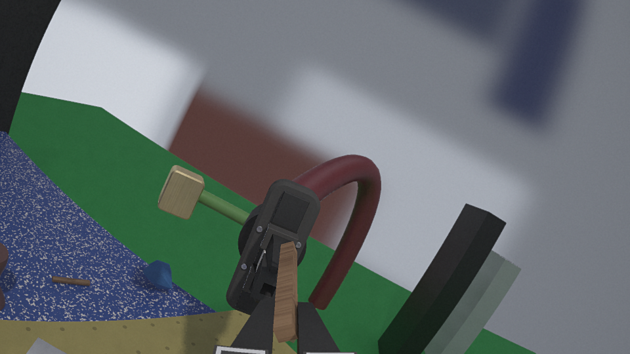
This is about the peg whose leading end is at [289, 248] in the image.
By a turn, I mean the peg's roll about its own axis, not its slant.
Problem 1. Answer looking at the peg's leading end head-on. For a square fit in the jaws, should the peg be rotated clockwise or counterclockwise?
Counterclockwise

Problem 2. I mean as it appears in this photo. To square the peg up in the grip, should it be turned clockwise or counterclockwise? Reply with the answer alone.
Clockwise

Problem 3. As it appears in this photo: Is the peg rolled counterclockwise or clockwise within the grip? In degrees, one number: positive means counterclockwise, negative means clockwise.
21

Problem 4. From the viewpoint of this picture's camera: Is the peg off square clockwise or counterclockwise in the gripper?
Counterclockwise
